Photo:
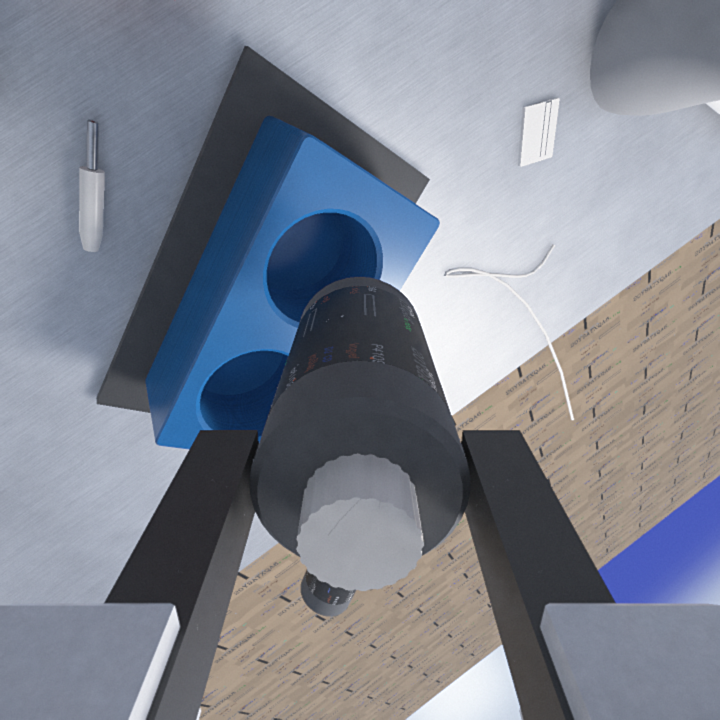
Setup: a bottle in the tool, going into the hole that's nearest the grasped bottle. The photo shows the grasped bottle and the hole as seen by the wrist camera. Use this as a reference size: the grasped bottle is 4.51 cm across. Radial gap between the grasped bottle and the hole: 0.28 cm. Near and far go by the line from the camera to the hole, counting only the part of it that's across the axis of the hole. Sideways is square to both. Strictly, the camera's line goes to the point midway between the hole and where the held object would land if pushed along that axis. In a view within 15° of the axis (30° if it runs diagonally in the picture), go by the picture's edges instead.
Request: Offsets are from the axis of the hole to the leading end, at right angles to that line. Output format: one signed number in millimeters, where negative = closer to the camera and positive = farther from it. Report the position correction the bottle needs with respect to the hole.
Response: -5
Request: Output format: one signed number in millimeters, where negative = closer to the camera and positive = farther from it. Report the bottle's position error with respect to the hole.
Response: 5
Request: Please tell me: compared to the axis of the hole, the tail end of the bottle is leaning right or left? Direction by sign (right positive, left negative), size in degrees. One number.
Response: -14
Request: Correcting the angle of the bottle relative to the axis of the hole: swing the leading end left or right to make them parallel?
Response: left
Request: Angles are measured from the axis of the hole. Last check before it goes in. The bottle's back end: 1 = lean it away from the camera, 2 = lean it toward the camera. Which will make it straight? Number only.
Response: 1
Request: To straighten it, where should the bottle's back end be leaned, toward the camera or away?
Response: It should be leaned away from the camera.
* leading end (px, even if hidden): (360, 334)
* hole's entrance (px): (326, 273)
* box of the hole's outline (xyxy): [268, 213, 379, 326]
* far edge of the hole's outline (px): (357, 308)
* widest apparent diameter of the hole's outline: 120 px
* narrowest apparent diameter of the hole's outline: 103 px
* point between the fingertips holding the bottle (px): (359, 456)
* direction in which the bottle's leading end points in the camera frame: [0.00, -0.43, 0.90]
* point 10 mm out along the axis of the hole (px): (335, 283)
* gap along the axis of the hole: 38 mm
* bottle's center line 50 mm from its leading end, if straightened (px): (433, 417)
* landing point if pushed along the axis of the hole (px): (322, 292)
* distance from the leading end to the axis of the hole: 8 mm
